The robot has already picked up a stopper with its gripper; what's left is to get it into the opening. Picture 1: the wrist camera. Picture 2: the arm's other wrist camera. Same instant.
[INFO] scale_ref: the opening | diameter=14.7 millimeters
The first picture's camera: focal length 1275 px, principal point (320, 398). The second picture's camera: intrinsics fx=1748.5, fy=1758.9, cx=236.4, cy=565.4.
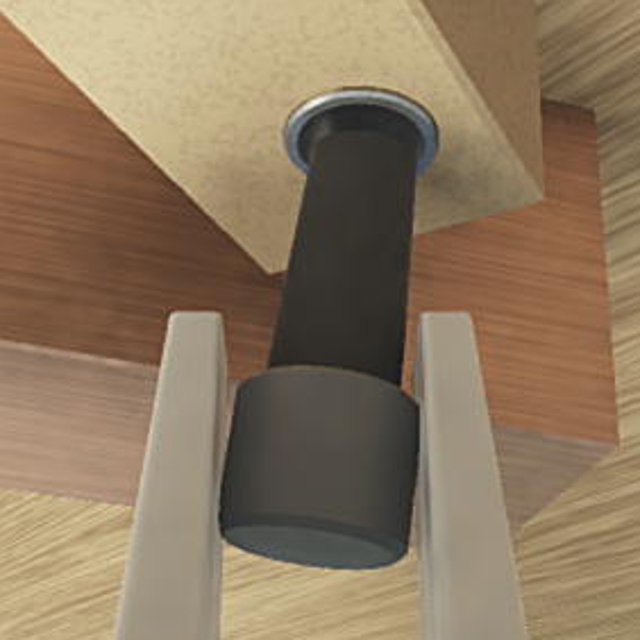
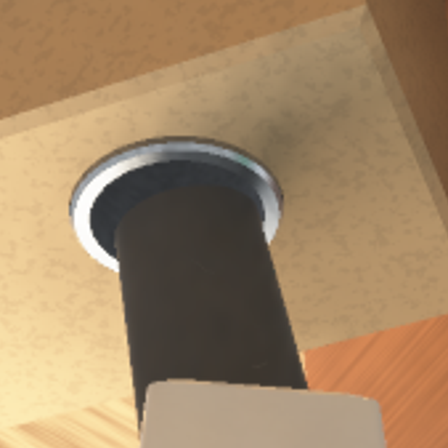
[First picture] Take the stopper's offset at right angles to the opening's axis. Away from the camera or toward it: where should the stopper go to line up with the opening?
Toward it
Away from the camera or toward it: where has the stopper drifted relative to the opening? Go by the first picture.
Away from it
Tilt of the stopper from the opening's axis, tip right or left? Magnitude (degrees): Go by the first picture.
right, 6°
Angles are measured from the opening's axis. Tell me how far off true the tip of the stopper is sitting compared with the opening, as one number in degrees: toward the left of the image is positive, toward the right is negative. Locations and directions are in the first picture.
-6°
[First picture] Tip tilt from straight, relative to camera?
8° toward the camera.
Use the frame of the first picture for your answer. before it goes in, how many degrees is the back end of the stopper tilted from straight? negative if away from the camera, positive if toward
-8°
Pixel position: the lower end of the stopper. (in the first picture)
(364, 158)
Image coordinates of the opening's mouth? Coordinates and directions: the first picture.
(360, 146)
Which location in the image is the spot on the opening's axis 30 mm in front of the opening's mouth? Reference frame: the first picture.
(353, 377)
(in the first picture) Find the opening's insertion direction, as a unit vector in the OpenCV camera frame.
[0.04, -0.89, 0.46]
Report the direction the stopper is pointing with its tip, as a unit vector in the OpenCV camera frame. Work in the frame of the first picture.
[0.13, -0.94, 0.32]
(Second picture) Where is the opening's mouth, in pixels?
(177, 219)
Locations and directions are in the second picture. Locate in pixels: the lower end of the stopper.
(187, 227)
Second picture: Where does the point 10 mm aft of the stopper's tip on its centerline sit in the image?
(208, 333)
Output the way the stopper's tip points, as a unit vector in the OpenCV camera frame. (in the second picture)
[-0.18, -0.92, 0.36]
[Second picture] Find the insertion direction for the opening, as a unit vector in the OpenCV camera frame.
[-0.05, -0.88, 0.47]
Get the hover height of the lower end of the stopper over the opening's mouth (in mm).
1.2 mm
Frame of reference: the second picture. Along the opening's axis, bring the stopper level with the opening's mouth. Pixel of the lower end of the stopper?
(186, 216)
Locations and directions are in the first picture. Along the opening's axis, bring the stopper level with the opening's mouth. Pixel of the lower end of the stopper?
(364, 150)
